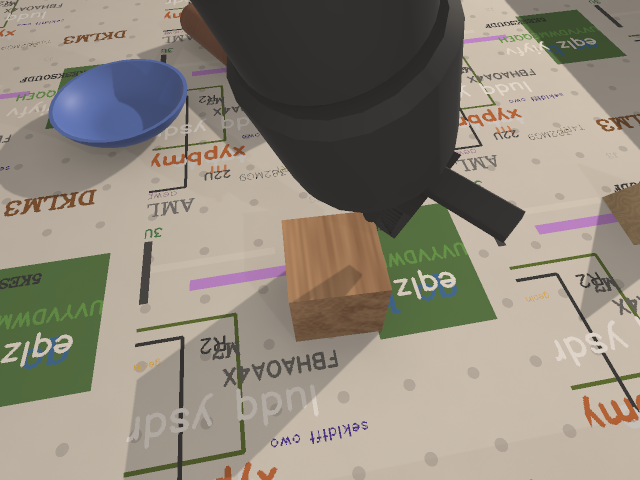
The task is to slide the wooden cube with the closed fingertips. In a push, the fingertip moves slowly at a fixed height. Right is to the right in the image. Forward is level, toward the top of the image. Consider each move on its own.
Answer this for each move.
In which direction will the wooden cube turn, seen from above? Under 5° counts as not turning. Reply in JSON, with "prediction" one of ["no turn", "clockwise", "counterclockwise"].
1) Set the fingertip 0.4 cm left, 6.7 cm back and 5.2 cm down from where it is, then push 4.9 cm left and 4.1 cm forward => {"prediction": "clockwise"}
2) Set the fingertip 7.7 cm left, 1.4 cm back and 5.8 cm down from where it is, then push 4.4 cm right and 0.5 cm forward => {"prediction": "no turn"}
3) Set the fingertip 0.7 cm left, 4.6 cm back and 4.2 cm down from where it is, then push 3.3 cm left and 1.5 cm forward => {"prediction": "clockwise"}
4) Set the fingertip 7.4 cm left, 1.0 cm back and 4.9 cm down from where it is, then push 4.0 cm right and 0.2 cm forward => {"prediction": "no turn"}
